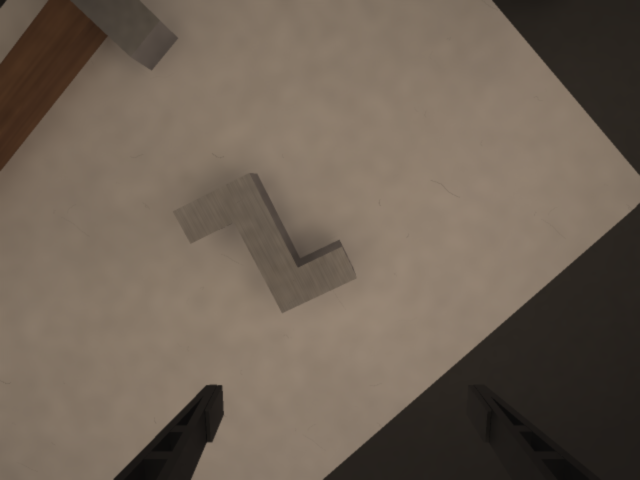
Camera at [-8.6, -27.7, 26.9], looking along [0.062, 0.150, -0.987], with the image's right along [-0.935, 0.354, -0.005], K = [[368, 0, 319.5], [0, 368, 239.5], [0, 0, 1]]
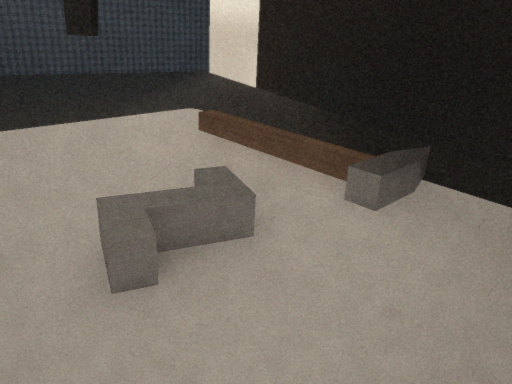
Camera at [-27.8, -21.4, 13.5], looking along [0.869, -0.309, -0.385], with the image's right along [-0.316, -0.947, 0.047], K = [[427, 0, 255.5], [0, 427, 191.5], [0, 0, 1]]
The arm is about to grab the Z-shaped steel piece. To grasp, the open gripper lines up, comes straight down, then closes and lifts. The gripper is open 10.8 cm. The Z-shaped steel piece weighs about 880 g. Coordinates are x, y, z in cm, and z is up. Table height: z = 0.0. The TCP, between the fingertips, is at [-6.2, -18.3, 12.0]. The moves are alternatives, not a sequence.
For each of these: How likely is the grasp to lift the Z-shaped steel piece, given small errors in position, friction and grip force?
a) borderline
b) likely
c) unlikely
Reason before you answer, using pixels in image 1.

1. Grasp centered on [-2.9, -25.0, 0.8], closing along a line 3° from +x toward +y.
Open fingertips: [194, 273] and [329, 213]
Their height above the table: 0.8 cm
Way in: clear.
The fingers overlap it by 2.2 cm from their tips.
Width at the pads: 2.3 cm
Once gripped, the pads press on it head-on.
Weight: about 880 g
Center of mass: [269, 241], 0.1 cm horizontally from the middle of where it's gripped
The pads can hold that.
Answer: b

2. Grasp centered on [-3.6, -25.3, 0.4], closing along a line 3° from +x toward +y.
Open fingertips: [202, 264] and [336, 205]
Their height above the table: 0.4 cm
Way in: clear.
The fingers overlap it by 2.6 cm from their tips.
Width at the pads: 2.4 cm
Once gripped, the pads press on it head-on.
Weight: about 880 g
Center of mass: [269, 241], 0.3 cm horizontally from the middle of where it's gripped
The pads can hold that.
Answer: b

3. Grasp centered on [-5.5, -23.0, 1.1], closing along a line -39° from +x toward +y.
Open fingertips: [231, 233] and [374, 280]
Their height above the table: 1.1 cm
Way in: a finger hits the Z-shaped steel piece at [224, 227].
Answer: c
